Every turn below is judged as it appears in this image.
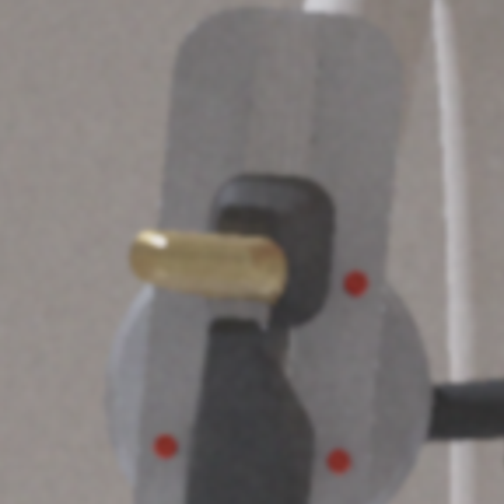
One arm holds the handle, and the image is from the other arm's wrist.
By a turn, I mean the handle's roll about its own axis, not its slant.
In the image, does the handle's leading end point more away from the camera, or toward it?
Toward
